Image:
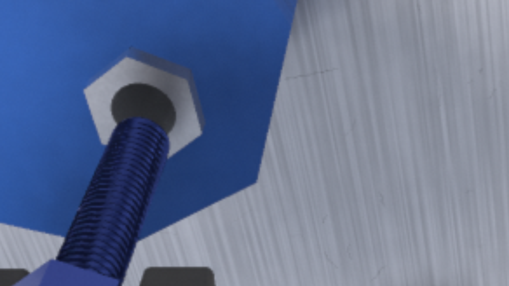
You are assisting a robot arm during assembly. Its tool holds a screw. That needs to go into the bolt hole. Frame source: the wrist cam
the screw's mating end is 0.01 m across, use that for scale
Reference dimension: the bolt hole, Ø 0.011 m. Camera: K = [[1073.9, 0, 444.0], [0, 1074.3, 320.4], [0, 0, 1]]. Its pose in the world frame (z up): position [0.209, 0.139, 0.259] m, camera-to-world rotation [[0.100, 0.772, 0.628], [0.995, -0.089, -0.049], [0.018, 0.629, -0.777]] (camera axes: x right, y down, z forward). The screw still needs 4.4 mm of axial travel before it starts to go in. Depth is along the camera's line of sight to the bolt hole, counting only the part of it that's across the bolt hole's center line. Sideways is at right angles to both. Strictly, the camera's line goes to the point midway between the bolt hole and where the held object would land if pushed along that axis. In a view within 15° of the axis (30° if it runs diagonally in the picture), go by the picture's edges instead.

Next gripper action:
Shift the screw 1.5 mm to the left and 2.8 mm toward the viewer. Then guide it straight in.

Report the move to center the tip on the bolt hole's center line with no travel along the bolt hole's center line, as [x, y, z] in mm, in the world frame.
[-3.1, 0.3, 0.0]

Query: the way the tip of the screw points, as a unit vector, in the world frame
[0.00, 0.00, -1.00]

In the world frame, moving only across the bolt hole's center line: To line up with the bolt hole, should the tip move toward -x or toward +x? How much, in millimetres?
3.1 mm -x

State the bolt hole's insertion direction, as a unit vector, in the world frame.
[0.00, 0.00, -1.00]
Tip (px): (141, 141)
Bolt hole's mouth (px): (143, 112)
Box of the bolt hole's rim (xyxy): [110, 83, 175, 140]
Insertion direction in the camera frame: [-0.02, -0.63, 0.78]
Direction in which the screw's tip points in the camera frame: [-0.02, -0.63, 0.78]
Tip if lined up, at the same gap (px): (138, 124)
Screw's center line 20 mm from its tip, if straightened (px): (115, 205)
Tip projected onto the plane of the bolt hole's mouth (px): (146, 128)
